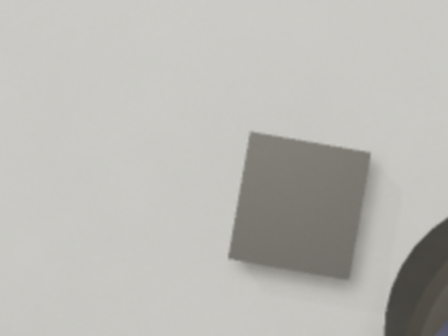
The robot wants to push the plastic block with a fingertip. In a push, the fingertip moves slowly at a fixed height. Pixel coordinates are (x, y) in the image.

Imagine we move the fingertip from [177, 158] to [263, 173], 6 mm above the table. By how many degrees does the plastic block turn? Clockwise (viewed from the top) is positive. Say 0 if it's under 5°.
20
